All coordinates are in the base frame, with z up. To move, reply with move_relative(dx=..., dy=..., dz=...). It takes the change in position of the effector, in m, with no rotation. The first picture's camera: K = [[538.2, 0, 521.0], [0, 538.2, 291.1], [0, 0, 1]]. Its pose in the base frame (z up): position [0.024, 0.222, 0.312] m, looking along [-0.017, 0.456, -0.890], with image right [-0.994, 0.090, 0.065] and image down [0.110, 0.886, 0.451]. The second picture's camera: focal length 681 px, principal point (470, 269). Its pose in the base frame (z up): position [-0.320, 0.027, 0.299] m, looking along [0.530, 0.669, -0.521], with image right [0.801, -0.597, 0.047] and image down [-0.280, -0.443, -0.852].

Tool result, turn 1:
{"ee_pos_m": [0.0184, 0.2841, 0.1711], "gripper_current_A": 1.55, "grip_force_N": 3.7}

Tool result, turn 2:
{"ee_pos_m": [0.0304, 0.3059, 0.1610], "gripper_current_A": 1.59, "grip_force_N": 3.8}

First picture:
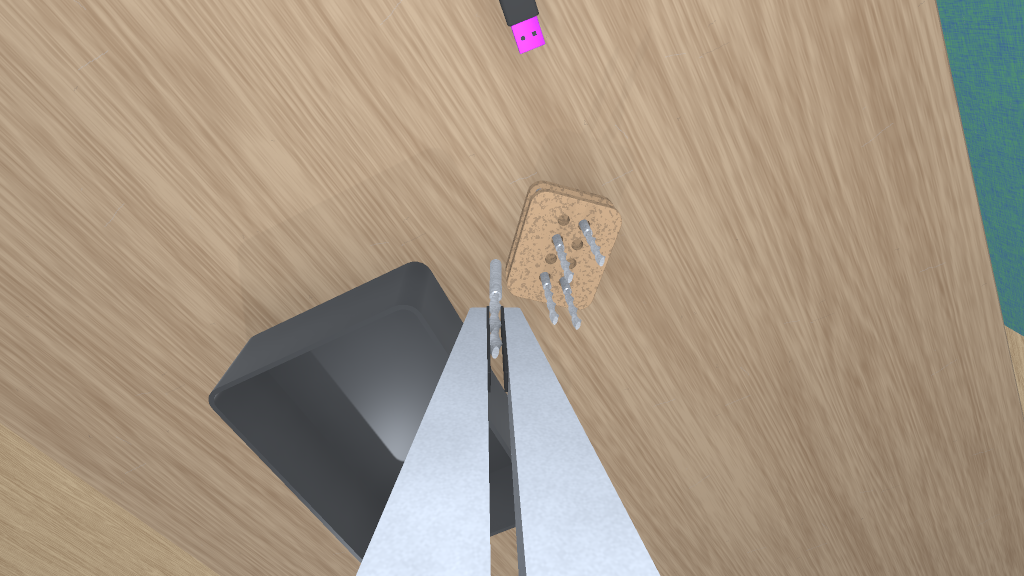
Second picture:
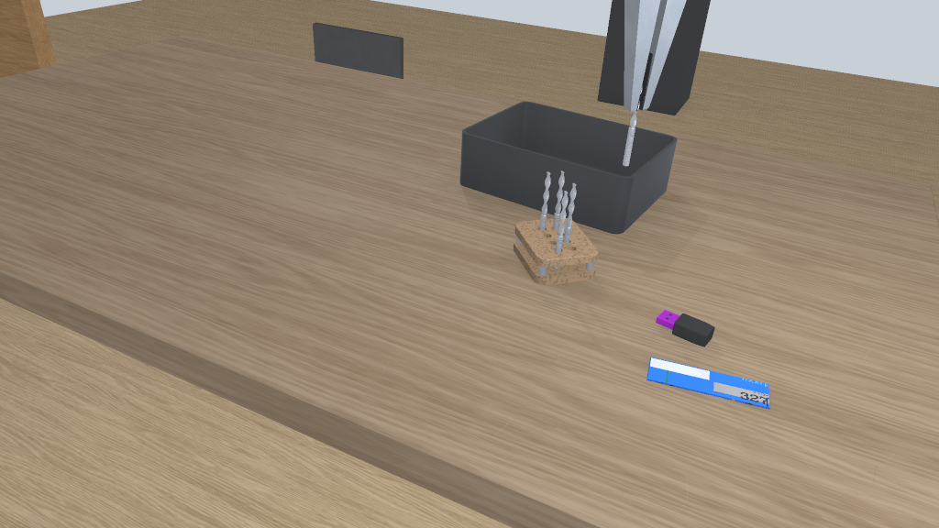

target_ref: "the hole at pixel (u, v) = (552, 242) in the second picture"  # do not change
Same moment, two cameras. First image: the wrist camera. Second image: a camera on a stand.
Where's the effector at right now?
[0.0304, 0.3059, 0.1610]
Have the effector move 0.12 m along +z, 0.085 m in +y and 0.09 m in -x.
move_relative(dx=-0.0900, dy=0.0850, dz=0.1200)
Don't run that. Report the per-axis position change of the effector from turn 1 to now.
[0.0120, 0.0218, -0.0101]
